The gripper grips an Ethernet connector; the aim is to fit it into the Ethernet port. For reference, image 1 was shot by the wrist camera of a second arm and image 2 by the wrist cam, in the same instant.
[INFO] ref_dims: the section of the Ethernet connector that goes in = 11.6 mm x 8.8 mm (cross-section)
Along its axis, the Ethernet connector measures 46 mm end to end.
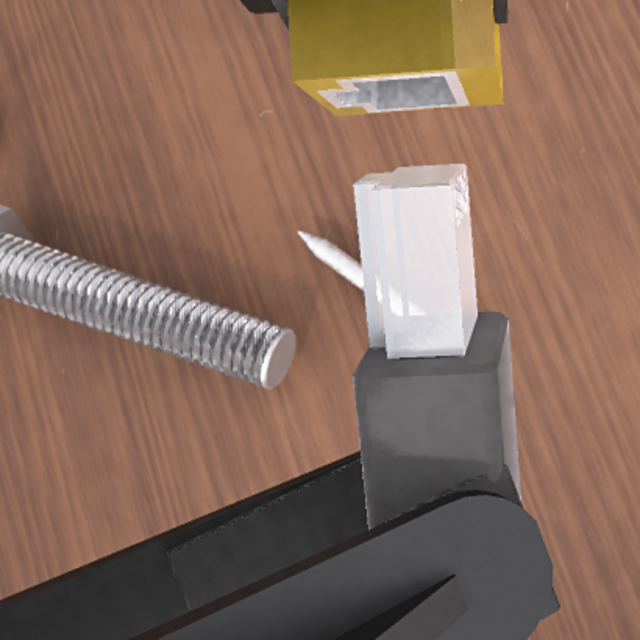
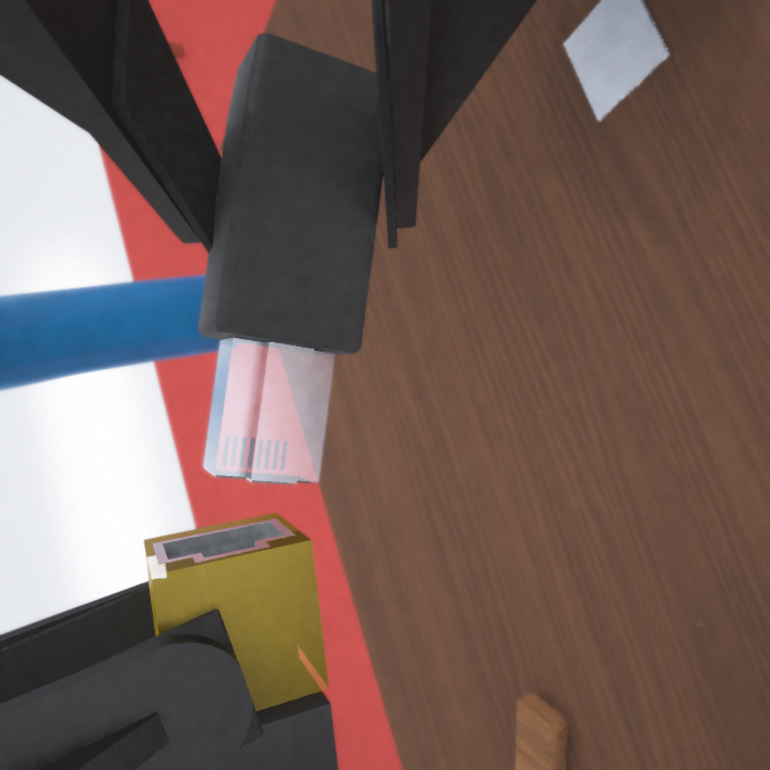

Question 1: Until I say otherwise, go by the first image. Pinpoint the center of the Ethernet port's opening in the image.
(408, 93)
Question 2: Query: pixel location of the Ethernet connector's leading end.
(421, 174)
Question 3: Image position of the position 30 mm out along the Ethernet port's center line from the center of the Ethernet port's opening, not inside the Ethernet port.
(431, 459)
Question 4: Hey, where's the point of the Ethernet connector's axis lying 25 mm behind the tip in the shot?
(444, 441)
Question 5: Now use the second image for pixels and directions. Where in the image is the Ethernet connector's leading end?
(260, 476)
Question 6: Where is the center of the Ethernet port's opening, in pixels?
(222, 539)
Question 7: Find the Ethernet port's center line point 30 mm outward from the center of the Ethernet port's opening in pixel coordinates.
(188, 267)
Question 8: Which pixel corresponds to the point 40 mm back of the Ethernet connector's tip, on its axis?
(306, 129)
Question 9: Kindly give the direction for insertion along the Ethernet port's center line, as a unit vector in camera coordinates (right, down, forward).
[0.11, 0.99, 0.05]
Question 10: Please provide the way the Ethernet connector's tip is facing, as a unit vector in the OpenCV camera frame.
[-0.13, 0.99, -0.04]
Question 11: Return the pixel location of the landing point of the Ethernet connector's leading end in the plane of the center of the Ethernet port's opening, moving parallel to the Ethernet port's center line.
(266, 530)
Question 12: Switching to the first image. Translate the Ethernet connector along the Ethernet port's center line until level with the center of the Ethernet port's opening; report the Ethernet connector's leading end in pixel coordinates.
(417, 104)
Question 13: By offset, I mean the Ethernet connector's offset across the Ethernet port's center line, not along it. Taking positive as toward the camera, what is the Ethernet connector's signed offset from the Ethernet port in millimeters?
-4.9 mm
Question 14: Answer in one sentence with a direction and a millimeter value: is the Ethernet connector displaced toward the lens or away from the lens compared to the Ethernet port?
It is displaced 4.9 mm away from the lens.
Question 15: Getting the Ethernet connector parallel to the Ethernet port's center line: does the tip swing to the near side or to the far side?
Far side
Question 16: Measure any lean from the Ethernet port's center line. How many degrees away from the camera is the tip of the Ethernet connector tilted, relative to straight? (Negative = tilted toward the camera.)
-14°
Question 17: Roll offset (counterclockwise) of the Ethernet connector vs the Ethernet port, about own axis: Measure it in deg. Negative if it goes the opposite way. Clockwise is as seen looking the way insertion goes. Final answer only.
3
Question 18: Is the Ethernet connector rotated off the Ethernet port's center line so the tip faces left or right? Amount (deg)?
Left, 1°
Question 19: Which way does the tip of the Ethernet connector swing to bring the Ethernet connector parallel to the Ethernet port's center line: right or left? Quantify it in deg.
Right, 1°
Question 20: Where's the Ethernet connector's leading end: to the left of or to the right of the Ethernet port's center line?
Right
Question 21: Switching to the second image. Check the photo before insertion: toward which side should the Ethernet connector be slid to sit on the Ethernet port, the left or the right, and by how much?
The left, 4.9 mm
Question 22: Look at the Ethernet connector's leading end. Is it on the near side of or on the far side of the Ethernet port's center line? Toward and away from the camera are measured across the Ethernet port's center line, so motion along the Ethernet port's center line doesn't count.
Far side
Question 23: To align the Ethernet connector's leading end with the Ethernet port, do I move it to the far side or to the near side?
Near side
